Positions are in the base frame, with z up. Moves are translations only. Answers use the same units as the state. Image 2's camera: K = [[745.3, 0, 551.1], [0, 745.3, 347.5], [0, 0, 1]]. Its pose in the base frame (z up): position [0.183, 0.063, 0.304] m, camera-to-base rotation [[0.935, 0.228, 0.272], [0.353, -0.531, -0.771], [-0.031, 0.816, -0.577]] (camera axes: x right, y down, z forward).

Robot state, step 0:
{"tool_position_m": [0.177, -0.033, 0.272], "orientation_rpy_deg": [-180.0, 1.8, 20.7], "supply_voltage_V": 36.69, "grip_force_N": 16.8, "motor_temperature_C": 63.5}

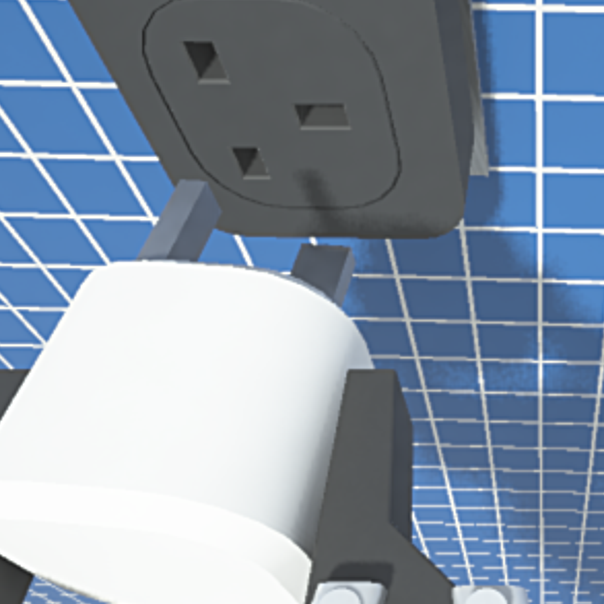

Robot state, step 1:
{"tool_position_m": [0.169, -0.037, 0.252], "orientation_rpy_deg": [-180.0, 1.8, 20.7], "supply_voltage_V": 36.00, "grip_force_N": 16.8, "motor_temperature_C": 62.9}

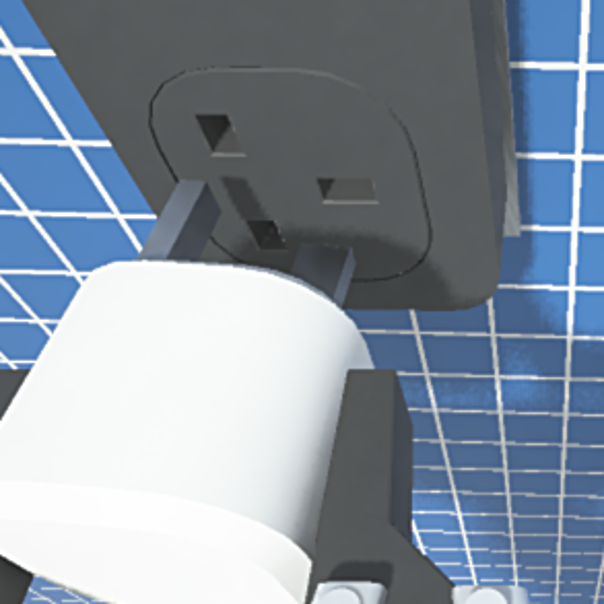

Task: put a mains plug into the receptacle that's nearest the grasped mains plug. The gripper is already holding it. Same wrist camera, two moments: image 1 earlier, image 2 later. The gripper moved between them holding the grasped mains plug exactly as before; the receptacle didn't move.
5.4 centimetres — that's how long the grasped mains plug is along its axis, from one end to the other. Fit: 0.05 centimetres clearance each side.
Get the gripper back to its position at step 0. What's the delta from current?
[0.008, 0.004, 0.020]
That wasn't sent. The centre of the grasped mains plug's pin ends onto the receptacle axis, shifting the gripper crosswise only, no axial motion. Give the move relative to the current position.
[0.000, 0.005, 0.000]
